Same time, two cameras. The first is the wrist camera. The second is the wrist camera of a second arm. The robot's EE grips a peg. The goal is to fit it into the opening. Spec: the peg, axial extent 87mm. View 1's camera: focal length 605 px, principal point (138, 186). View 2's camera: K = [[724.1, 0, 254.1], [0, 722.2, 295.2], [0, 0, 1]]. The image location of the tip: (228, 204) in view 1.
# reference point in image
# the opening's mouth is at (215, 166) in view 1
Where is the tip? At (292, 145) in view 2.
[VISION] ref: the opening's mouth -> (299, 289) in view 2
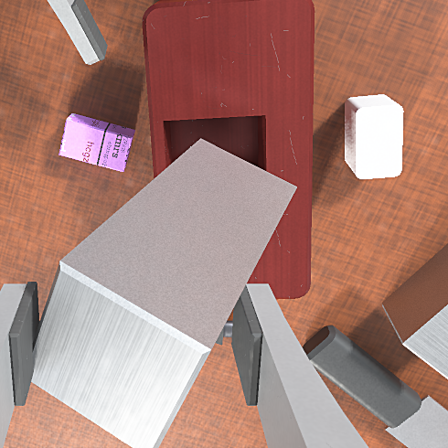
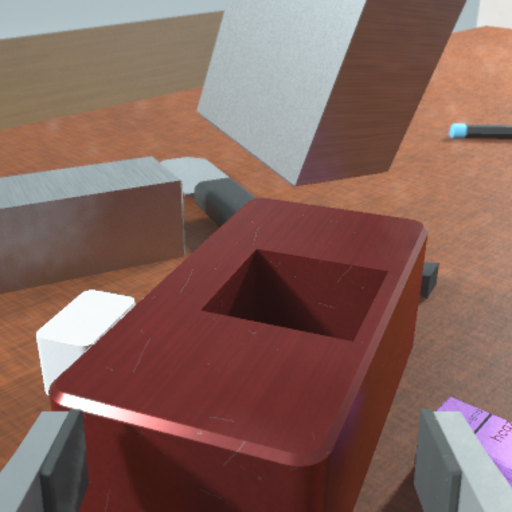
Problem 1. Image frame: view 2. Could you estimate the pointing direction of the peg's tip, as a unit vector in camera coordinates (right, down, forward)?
[-0.30, 0.78, 0.55]

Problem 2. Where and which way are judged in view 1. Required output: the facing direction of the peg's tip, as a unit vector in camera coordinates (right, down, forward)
[0.40, -0.34, 0.85]

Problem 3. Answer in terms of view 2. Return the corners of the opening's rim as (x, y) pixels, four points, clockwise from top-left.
(256, 248), (388, 271), (353, 341), (200, 310)

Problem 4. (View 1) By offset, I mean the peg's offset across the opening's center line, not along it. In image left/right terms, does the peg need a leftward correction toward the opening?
Yes

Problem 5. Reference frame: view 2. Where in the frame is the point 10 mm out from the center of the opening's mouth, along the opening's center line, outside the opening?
(300, 253)

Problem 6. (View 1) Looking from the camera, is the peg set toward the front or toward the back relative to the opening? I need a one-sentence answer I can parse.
It is set toward the back.

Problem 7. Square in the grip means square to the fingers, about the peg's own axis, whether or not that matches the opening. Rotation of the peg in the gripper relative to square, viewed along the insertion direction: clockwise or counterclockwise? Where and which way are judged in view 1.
Clockwise

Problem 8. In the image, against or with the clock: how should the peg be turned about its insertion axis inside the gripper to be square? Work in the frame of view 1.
against the clock

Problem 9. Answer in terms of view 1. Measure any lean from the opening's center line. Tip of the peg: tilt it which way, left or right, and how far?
18° to the left

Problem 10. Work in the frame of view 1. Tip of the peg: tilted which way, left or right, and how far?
18° to the right

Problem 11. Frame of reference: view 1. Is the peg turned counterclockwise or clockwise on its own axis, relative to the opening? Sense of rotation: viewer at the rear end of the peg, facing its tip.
clockwise

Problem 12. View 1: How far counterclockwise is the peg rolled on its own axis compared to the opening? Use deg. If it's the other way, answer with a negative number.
-25

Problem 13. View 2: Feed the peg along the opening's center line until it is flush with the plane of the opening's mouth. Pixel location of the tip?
(288, 285)

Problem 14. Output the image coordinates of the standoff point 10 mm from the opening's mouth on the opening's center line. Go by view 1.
(216, 175)

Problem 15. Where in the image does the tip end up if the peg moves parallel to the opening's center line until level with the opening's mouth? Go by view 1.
(224, 168)

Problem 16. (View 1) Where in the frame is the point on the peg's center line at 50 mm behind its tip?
(172, 278)

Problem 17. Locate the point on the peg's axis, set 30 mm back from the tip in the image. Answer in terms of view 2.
(340, 16)

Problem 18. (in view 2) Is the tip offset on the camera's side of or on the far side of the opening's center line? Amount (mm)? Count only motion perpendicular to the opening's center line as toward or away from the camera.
far side, 2 mm

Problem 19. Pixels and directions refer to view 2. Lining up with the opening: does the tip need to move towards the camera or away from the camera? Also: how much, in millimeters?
towards, 2 mm

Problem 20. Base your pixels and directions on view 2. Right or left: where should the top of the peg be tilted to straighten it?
left

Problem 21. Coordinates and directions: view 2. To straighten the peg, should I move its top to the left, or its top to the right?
Top to the left
